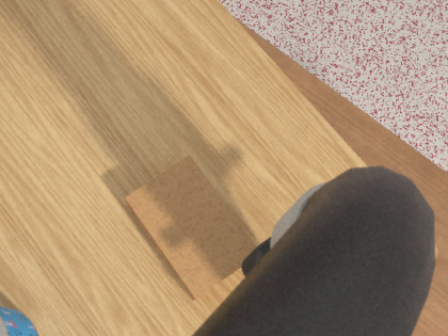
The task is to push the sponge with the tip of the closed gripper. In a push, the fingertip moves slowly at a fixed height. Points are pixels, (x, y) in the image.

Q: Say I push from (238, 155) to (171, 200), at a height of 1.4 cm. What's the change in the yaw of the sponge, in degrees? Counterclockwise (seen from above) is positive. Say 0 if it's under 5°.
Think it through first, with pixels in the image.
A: In the image, it goes mostly left.
The center of mass is at (191, 228).
The push's line passes above the center of mass.
Pushing left, above the center of mass, turns it counterclockwise.
Answer: 33
